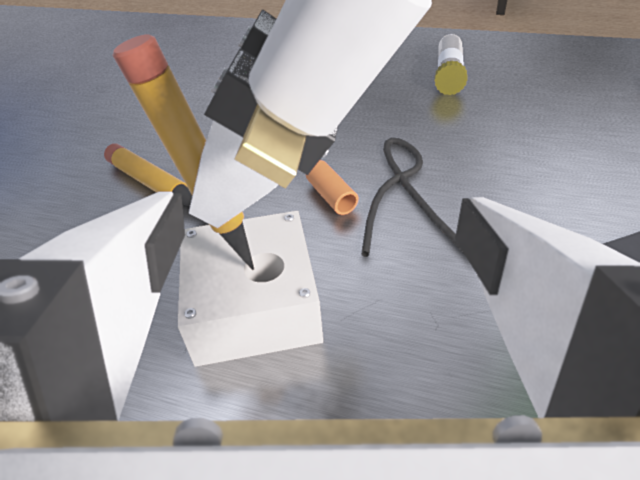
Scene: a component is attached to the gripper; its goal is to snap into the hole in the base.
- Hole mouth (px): [264, 267]
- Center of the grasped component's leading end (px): [253, 269]
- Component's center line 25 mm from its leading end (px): [232, 230]
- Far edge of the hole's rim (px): [261, 253]
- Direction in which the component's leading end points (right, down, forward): [0.27, 0.71, 0.65]
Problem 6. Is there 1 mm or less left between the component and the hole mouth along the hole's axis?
Yes
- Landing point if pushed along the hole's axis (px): [253, 269]
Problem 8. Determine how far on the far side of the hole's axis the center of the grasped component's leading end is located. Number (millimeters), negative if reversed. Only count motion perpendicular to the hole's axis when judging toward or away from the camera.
0
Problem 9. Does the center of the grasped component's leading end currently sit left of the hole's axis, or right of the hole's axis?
Left
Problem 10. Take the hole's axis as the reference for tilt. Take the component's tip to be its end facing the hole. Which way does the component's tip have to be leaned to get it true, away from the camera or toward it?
Away
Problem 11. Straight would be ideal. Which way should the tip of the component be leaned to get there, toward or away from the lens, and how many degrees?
Away from the lens, 4°
